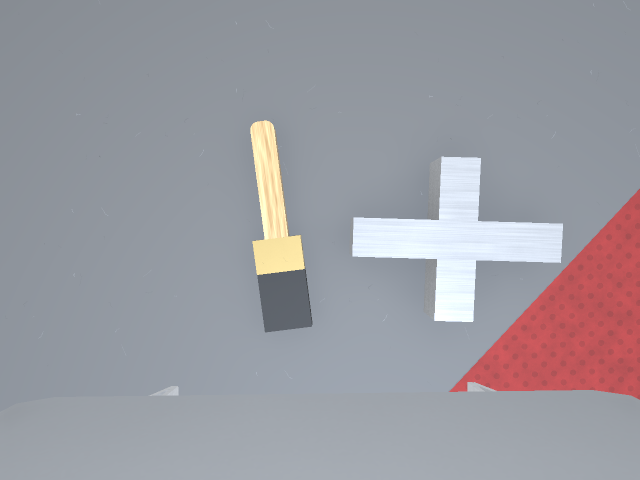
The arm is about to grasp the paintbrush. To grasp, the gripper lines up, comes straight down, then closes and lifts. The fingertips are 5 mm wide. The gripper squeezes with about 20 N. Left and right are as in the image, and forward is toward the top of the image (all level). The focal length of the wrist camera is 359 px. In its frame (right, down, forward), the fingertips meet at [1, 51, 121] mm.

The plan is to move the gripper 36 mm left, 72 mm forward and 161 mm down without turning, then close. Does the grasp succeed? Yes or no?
Yes

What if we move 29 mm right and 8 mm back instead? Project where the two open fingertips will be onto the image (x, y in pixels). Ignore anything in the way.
[265, 416] and [554, 412]

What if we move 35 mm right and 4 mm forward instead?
[281, 381] and [571, 378]

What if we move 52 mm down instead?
[221, 342] and [423, 339]

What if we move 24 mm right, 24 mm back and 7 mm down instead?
[254, 449] and [525, 446]
